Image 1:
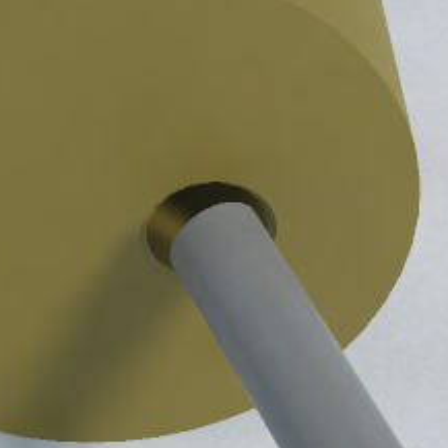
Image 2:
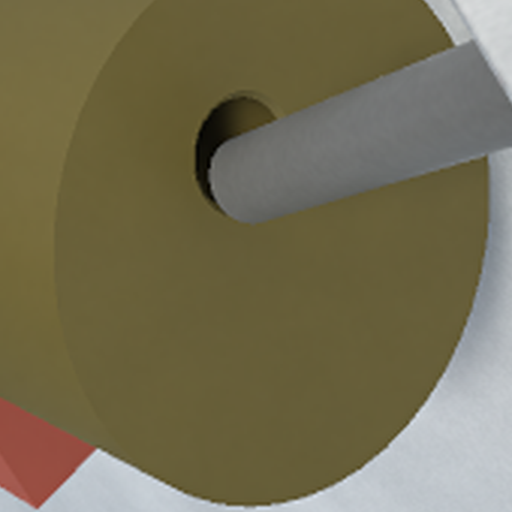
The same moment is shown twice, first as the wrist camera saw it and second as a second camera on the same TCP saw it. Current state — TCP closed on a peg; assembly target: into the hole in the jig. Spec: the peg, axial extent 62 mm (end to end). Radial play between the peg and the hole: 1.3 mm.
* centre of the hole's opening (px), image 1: [207, 236]
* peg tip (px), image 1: [213, 239]
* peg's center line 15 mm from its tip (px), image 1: [291, 367]
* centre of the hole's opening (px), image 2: [244, 154]
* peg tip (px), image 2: [248, 179]
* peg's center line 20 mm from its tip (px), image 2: [363, 139]
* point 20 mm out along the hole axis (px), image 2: [393, 184]
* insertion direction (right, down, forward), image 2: [-0.53, 0.00, 0.85]
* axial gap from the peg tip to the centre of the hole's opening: 4 mm
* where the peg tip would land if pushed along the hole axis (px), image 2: [224, 174]
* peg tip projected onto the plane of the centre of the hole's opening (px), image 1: [210, 210]

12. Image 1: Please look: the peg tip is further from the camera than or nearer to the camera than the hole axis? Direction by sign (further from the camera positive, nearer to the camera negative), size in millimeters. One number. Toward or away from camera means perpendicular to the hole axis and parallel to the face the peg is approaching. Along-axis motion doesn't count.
-3

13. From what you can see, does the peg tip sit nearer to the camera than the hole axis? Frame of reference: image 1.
yes

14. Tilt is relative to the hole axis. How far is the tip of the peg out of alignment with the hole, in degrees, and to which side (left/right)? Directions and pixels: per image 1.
19.6 degrees, left

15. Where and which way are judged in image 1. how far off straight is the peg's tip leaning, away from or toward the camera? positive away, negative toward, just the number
-6.7°

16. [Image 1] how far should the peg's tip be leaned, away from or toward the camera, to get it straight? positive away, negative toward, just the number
+6.7°
